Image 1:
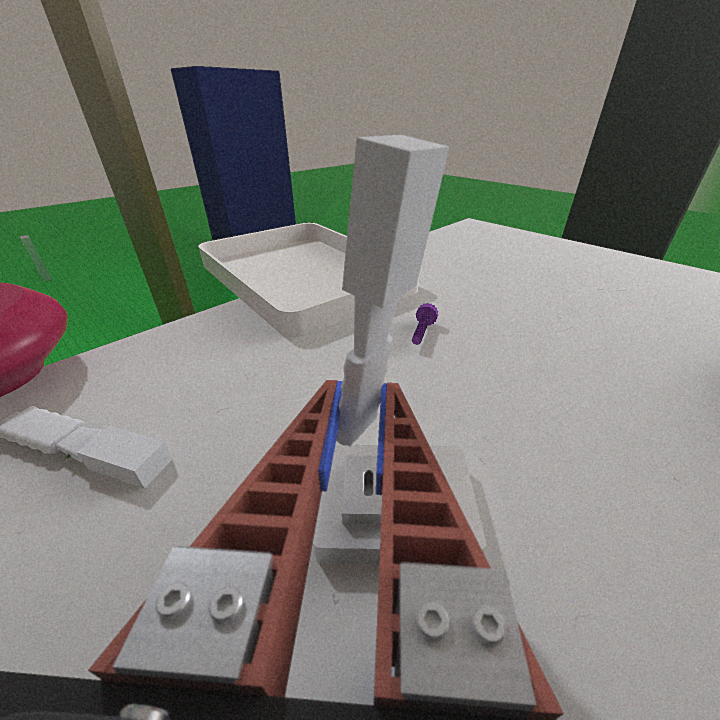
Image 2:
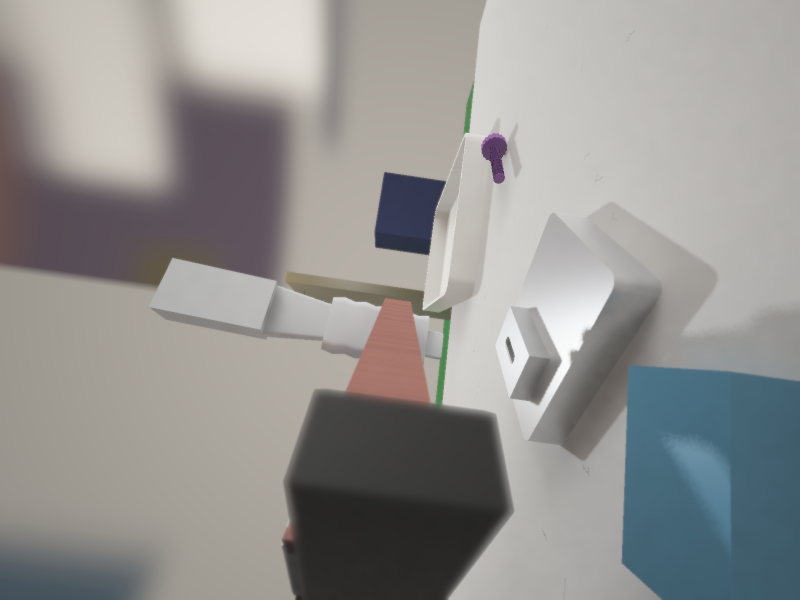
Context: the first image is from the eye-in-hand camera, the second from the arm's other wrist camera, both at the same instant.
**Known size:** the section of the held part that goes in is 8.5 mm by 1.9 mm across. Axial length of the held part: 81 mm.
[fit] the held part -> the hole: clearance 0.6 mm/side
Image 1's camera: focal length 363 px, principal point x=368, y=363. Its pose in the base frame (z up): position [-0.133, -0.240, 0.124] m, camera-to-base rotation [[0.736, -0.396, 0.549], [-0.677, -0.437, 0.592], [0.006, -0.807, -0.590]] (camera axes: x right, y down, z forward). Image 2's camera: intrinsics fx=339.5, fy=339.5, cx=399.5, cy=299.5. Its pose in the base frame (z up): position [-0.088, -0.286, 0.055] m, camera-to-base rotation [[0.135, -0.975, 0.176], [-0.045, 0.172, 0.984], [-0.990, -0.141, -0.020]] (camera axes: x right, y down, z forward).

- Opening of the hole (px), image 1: x=368, y=482
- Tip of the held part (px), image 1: x=355, y=437
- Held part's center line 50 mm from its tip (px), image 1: x=378, y=298
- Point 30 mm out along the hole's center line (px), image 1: x=368, y=420
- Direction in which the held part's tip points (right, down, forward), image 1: [-0.13, 0.77, 0.62]
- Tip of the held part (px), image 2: x=441, y=346
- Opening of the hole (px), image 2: x=509, y=349
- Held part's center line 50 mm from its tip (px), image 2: x=280, y=312
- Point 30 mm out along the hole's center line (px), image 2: x=412, y=336
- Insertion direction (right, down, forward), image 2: [0.99, 0.14, 0.02]
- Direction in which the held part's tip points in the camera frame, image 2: [0.97, 0.22, 0.13]
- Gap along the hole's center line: 2.01 cm
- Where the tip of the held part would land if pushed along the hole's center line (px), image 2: x=504, y=355
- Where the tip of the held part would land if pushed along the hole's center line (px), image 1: x=356, y=477
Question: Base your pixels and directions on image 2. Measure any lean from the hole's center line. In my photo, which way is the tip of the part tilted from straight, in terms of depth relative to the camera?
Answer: Away from the camera
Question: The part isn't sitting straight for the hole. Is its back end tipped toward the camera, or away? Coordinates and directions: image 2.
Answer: Toward
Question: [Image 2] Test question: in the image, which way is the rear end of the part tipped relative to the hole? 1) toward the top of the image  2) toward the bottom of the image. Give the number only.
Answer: 1
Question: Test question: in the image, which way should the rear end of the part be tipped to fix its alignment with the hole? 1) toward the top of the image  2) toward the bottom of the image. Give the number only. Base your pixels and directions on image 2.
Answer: 2
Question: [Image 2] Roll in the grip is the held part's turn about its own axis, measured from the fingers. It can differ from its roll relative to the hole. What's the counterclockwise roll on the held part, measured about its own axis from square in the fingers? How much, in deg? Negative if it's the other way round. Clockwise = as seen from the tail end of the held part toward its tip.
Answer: -30
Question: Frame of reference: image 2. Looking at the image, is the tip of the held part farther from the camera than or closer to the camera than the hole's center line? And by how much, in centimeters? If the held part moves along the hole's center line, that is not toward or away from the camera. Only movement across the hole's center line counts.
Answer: Farther, 0.45 cm
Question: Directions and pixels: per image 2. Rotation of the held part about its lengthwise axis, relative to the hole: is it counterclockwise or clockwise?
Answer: Clockwise
